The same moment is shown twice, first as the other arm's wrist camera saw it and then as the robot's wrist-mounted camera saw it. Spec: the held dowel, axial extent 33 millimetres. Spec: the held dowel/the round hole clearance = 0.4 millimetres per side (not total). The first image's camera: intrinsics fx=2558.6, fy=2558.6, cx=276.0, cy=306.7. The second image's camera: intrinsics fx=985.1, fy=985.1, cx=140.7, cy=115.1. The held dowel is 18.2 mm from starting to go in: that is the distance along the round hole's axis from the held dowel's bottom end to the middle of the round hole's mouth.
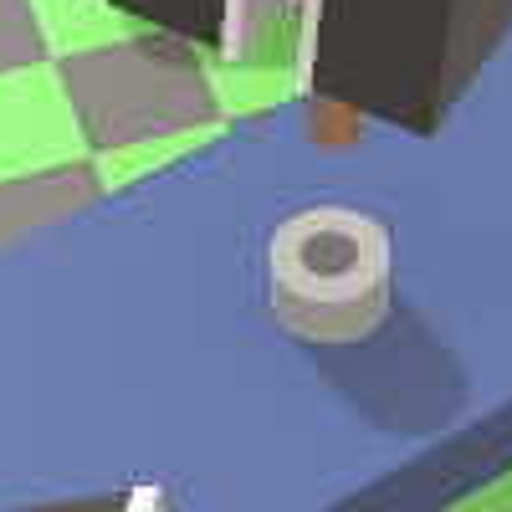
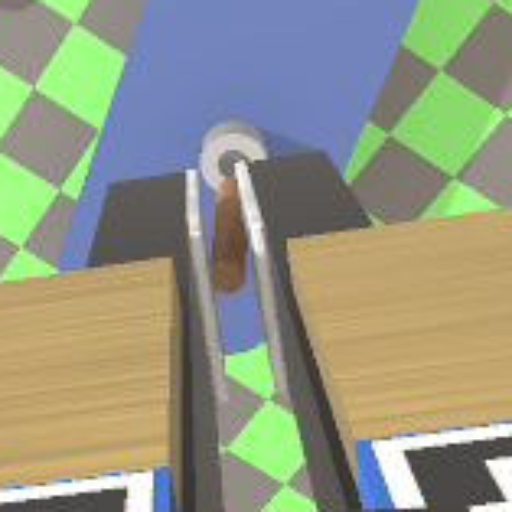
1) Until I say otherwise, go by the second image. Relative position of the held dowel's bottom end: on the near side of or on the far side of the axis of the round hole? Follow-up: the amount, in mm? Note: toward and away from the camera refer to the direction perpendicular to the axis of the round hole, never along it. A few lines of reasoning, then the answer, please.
The second image: leading end at [232, 191], round hole at [233, 164]
The first image: leading end at [335, 129], round hole at [329, 253]
Let g be the gap along the axis, d the offset away from the second image's camera, and s the offset to the right in the second image
s ≈ -0.3 mm
In the second image it looks 4.7 mm out along the axis: 0.36 g + 0.93 d = 4.7
In the first image it looks 12.8 mm out along the axis: 0.63 g - 0.64 d - 0.45 s = 12.8
Solving: g = 18.1 mm, d = -2.0 mm
Answer: near side, 2.0 mm
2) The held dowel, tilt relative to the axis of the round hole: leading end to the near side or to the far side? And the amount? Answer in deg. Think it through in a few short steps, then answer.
If it were straight, the held dowel would be seen about 23° from end-on
It's seen about 23° from end-on
Its rear end leans 23 - 23 = 0°
Answer: 0°
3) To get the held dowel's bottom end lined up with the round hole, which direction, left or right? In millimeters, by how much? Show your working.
Leading end at [232, 191], round hole at [233, 164]
Gap along the axis ≈ 18.2 mm
Pushed straight in, it lands at [232, 155]
Its miss has a component of 1.3 px left
Scale that way ≈ 5.11 px/mm
Offset = 1.3 / 5.11 = 0.3 mm
Answer: right, 0.3 mm
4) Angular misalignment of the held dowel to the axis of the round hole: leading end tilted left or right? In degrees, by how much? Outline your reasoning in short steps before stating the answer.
Leading end at [232, 191]
30 mm back along its center line: [228, 268]
If it were straight, that would be at [234, 268]
The difference has a component of 6.7 px left
At about 6.7 px/mm, that's 6.7 / 6.7 = 1.0 mm
Its rear end leans asin(1.0 / 30) = 2° that way, so its leading end points right
Answer: right, 2°
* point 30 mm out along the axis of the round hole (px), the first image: [324, 63]
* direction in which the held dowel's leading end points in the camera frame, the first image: [0.06, 0.62, 0.78]
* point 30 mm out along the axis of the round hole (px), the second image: [235, 228]
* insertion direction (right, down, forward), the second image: [0.08, -0.31, 0.95]
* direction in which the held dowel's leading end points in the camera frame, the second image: [0.11, -0.32, 0.94]
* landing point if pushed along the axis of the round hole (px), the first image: [337, 241]
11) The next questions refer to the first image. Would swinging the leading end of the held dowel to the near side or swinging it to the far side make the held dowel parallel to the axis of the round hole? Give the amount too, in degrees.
Can't tell exactly from this view: somewhere between 4° to the near side and 34° to the far side. I'd look again from closer, or from another side.
